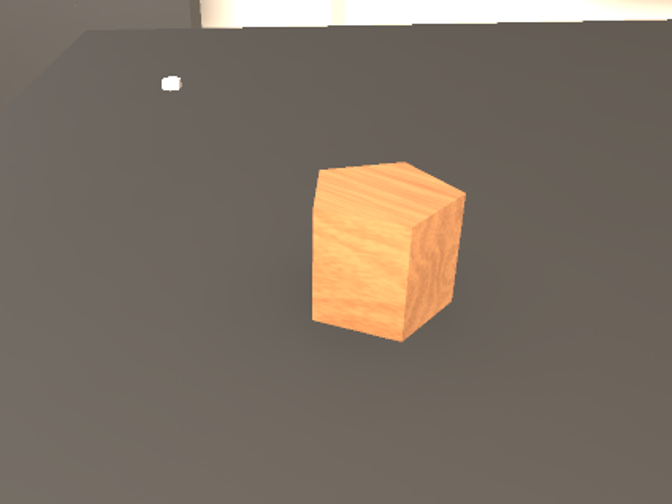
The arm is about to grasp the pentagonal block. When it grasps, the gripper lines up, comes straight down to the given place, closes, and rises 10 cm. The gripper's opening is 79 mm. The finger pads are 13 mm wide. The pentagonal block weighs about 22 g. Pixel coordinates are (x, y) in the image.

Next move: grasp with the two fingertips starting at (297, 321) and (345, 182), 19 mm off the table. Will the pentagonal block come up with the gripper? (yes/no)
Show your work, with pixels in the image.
Way in: clear.
The fingers overlap it by 15 mm from their tips.
Width at the pads: 30 mm
Once gripped, the pads press on it about 20° from head-on.
Weight: about 22 g
Center of mass: (379, 246), 15 mm horizontally from the middle of where it's gripped
The pads can hold that.
Answer: yes
